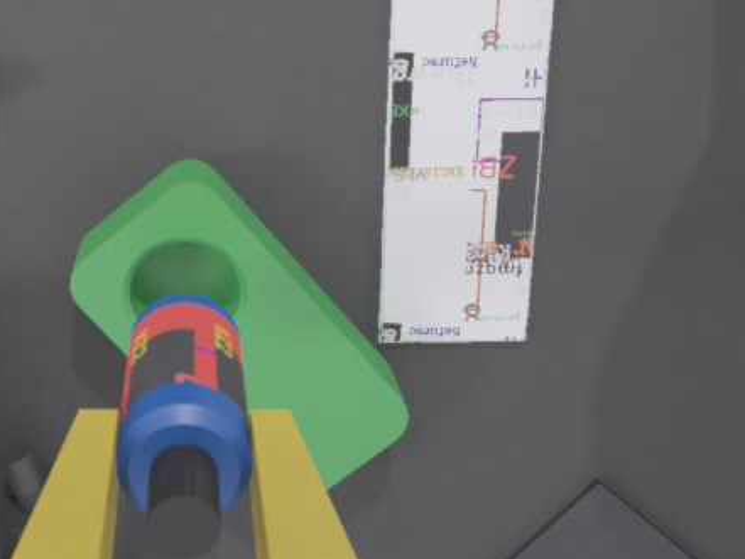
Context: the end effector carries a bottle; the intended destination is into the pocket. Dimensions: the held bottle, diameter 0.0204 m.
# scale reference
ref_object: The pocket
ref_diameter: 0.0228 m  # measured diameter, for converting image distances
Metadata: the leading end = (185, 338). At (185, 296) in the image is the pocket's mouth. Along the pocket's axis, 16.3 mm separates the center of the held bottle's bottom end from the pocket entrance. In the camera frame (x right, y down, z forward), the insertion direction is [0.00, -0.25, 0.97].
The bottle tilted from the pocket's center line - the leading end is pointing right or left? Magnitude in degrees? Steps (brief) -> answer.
Leading end at (185, 338)
50 mm back along its center line: (183, 516)
If it were straight, that would be at (185, 516)
The difference has a component of 1.9 px left
At about 7.29 px/mm, that's 1.9 / 7.29 = 0.3 mm
Its back end leans asin(0.3 / 50) = 0° that way
Final answer: 0°
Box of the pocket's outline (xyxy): [129, 244, 240, 346]
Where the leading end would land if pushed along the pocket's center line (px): (185, 299)
